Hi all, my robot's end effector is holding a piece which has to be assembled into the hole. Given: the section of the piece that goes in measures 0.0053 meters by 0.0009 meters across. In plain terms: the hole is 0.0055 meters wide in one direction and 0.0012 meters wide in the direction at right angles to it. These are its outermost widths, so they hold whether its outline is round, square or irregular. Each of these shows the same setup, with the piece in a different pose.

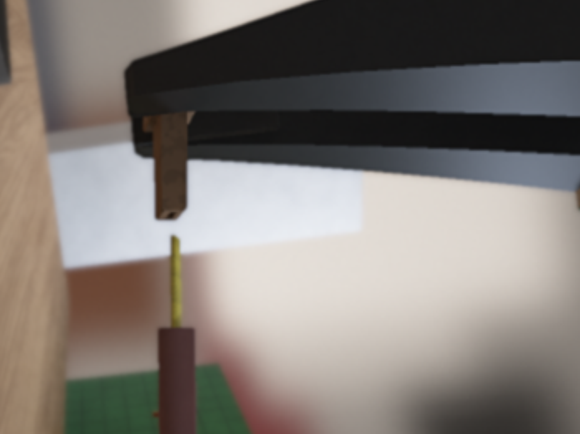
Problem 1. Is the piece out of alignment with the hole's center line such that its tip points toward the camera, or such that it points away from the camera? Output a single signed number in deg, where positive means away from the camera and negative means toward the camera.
0

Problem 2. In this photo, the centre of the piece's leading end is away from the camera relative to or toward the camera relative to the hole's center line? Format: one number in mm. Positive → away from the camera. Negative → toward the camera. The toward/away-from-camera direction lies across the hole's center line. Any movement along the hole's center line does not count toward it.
0.9

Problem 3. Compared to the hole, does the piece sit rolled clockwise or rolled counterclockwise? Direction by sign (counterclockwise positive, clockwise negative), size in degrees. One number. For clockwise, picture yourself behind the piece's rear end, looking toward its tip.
21

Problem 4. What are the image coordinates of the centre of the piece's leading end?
(175, 236)

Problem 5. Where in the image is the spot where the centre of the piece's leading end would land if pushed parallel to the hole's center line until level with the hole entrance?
(174, 216)

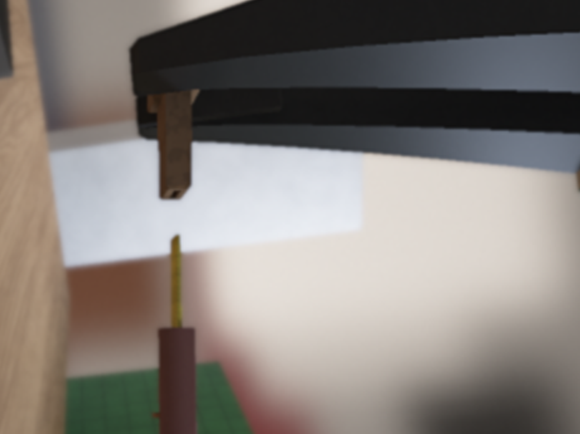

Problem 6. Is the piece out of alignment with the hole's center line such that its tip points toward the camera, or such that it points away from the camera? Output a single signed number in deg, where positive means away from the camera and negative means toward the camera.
0

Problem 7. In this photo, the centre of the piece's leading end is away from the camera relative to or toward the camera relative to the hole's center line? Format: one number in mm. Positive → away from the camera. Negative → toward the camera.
0.0

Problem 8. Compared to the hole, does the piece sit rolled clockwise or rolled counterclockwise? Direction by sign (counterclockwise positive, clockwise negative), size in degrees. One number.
0

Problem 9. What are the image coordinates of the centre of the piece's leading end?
(175, 236)

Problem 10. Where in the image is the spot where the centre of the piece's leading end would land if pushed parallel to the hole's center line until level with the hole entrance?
(174, 194)

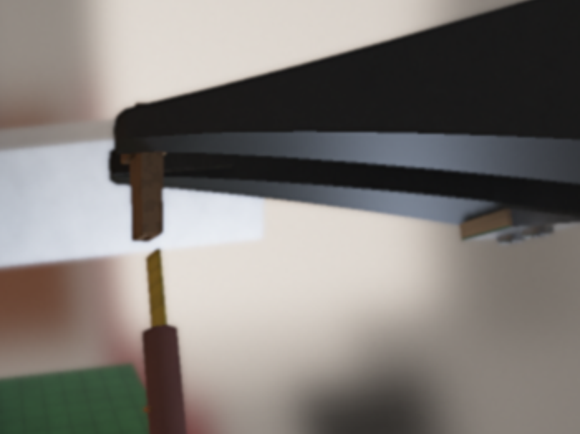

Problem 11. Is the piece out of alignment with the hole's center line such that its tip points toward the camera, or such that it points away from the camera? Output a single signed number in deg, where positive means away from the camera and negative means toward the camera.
13

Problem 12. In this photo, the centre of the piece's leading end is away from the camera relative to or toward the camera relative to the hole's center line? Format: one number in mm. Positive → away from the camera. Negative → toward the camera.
-3.3

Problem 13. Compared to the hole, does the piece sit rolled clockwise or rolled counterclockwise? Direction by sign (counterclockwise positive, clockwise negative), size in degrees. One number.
-11

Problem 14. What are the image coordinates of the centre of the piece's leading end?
(153, 252)

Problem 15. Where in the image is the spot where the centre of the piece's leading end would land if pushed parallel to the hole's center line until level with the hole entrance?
(152, 235)

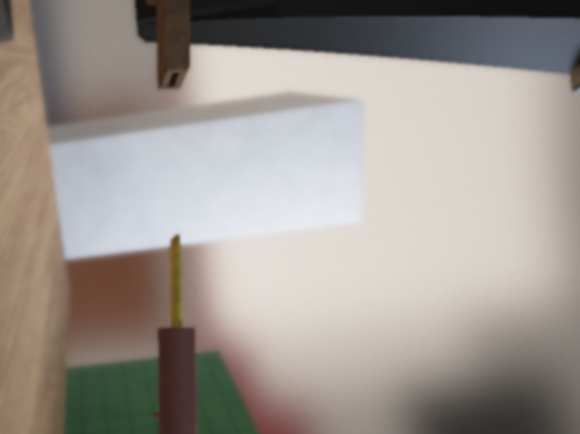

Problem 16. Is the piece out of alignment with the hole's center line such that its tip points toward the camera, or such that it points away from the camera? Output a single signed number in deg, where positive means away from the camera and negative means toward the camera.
0

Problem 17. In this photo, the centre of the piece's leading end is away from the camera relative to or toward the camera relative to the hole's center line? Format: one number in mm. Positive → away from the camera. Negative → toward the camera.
0.0

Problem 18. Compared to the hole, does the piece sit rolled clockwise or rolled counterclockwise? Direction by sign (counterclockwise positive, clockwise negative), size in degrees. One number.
0

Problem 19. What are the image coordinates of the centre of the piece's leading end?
(175, 236)

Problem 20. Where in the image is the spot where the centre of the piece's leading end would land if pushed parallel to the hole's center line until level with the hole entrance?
(173, 80)

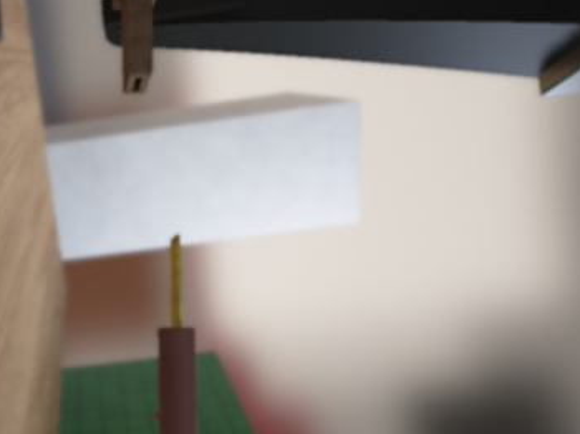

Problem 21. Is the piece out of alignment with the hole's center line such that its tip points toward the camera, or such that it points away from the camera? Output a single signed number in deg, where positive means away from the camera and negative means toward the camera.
0

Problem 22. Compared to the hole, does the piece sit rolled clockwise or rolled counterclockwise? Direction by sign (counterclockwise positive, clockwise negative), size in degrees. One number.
0

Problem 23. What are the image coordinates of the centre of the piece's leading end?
(175, 236)

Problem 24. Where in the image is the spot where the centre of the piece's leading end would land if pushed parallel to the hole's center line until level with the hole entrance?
(173, 84)

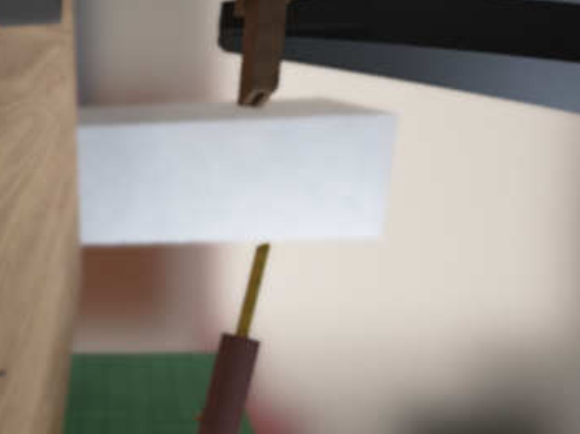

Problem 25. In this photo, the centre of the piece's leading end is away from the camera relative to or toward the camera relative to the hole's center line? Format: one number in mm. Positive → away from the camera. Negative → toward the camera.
1.9

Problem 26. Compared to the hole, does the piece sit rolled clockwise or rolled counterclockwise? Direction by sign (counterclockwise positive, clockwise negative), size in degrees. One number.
0

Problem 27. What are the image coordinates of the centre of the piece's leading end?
(263, 244)

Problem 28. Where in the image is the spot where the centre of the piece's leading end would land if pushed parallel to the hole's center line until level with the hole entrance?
(276, 103)

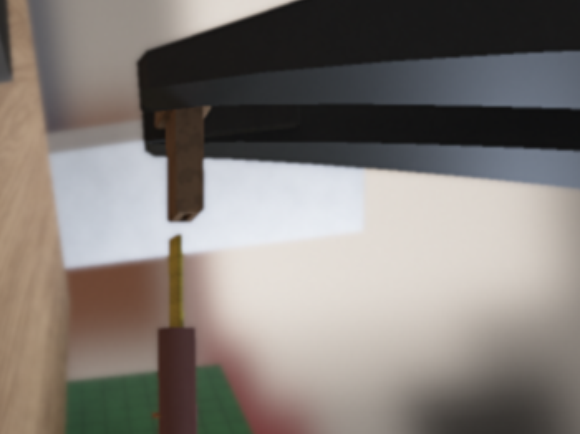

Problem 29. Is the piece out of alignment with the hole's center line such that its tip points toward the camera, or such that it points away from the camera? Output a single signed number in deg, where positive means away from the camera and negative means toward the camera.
0

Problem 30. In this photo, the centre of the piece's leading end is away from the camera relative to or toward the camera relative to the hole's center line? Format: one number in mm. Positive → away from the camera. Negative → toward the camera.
7.1

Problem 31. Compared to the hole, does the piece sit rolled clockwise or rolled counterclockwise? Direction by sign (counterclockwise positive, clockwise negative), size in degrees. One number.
-7

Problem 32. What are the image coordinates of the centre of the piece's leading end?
(175, 236)

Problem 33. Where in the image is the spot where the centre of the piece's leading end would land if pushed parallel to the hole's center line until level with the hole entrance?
(175, 227)

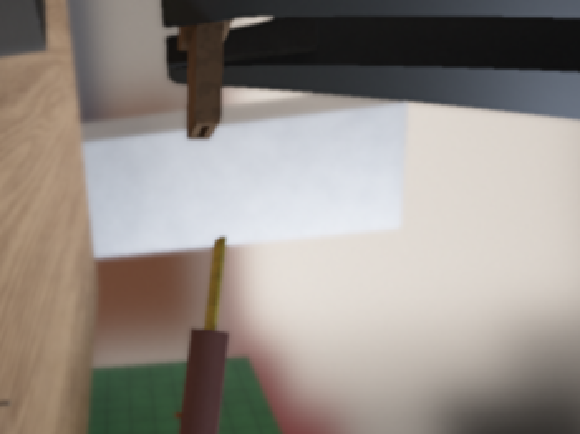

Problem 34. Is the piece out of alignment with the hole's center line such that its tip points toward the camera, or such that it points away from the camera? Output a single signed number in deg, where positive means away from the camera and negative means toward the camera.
0

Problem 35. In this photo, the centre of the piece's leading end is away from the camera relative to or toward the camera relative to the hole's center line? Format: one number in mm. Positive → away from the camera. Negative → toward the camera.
2.1

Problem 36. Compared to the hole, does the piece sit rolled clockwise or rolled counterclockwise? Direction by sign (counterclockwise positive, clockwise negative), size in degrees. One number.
-2

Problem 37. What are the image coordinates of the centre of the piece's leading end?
(220, 238)

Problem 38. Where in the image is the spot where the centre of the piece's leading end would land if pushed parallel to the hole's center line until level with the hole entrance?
(222, 135)
